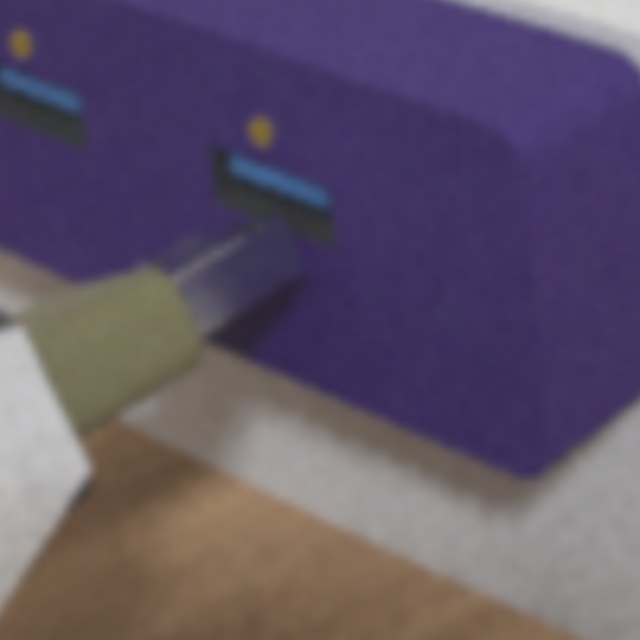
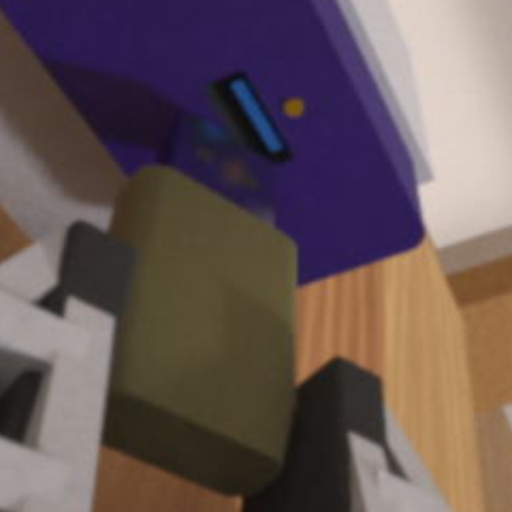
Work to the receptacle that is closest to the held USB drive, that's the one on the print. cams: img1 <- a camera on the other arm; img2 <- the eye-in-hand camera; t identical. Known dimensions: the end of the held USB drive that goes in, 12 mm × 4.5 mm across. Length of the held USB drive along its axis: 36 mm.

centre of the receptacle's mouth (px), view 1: [271, 196]
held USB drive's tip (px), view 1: [247, 253]
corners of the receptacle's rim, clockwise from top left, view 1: [208, 143], [330, 189], [337, 250], [216, 203]
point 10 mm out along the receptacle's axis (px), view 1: [171, 255]
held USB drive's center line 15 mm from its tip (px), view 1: [93, 346]
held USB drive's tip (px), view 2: [219, 149]
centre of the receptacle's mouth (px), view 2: [249, 124]
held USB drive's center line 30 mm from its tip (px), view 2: [188, 375]
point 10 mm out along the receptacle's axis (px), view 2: [244, 181]
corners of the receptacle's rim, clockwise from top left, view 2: [200, 87], [242, 69], [295, 158], [255, 173]
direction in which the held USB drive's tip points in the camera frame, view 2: [0.02, -0.64, 0.77]
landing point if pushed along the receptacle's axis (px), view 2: [221, 134]
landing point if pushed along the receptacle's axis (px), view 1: [275, 236]
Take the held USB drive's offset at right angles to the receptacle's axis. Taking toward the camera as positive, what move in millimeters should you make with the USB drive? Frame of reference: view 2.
1.7 mm
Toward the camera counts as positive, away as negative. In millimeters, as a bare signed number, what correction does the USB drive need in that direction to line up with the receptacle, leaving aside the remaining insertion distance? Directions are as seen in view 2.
1.7
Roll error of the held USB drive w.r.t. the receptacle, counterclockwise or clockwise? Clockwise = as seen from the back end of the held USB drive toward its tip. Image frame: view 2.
counterclockwise
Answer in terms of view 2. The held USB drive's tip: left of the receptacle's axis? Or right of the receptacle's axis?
left
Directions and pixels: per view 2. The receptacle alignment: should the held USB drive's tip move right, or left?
right
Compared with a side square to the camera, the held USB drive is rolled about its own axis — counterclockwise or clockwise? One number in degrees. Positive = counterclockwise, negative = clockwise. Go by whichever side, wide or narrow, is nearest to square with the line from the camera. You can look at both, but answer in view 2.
-27.8
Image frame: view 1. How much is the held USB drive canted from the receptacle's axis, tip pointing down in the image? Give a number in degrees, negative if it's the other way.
0.0
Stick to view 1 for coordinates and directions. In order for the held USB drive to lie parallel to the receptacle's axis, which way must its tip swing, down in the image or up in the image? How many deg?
0.0 degrees
